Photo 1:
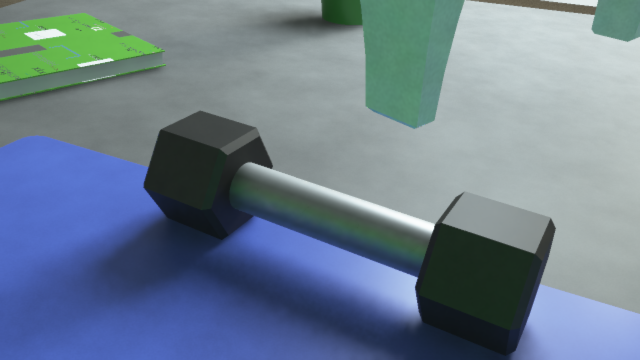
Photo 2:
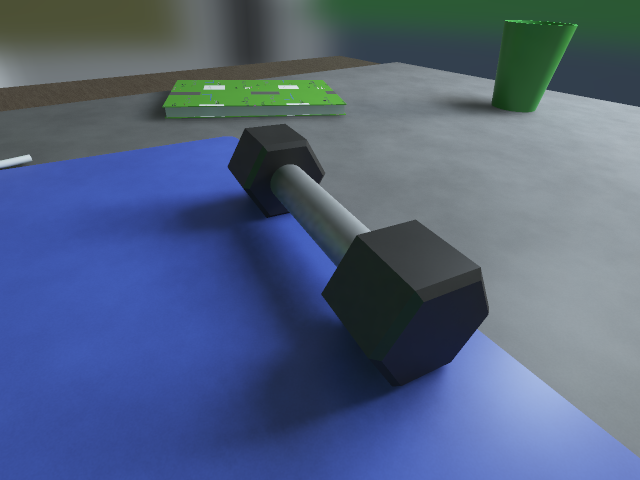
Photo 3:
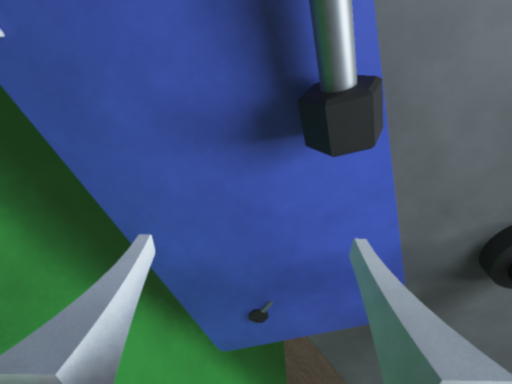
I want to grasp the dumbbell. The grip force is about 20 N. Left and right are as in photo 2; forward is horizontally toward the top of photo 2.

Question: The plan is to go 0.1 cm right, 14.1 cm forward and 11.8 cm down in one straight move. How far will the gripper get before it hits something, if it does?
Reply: All the way
